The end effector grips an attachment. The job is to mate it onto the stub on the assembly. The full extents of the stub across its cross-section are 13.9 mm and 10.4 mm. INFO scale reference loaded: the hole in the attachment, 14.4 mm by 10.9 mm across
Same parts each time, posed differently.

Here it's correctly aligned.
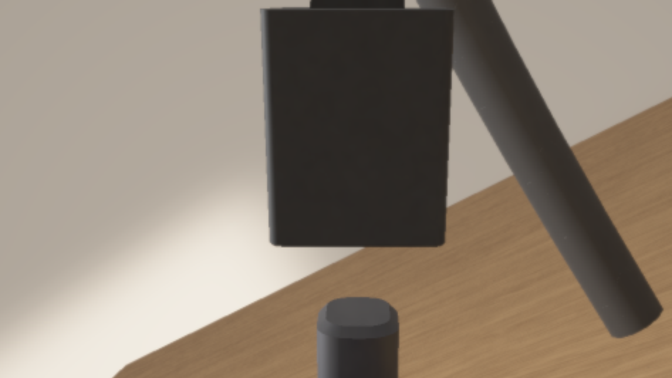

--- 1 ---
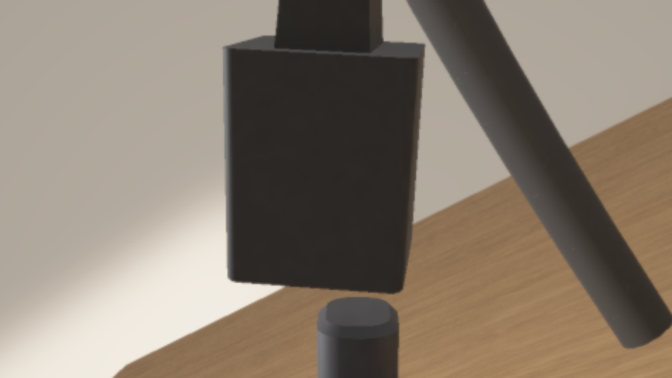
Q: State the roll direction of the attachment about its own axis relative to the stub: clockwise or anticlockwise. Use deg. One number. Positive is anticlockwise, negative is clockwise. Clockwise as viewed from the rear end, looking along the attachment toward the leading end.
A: -5

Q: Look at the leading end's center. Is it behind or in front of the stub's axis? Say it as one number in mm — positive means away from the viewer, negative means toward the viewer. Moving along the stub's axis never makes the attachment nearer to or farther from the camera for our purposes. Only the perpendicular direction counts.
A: -2.7

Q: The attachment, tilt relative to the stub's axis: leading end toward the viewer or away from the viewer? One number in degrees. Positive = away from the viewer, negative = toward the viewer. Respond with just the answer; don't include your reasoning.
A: 1

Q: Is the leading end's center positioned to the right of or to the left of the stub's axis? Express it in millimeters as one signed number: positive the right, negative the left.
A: -3.8
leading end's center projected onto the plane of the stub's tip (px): (327, 318)
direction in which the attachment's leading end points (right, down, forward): [-0.04, 0.91, 0.42]
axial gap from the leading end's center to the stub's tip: 7.5 mm

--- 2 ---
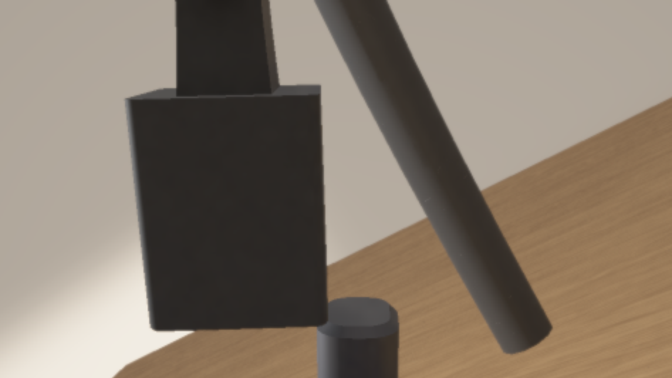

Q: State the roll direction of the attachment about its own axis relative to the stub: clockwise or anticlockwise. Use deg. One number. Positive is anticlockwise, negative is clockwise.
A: 3

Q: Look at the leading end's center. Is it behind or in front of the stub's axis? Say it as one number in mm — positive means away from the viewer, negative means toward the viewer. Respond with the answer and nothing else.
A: -3.7

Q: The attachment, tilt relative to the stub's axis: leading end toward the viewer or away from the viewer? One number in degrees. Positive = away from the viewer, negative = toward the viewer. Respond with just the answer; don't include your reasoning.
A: -2

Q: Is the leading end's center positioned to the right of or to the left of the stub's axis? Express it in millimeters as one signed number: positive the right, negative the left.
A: -13.8
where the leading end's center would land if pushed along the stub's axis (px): (248, 322)
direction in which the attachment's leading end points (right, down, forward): [0.02, 0.93, 0.36]
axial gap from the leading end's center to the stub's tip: 2.8 mm
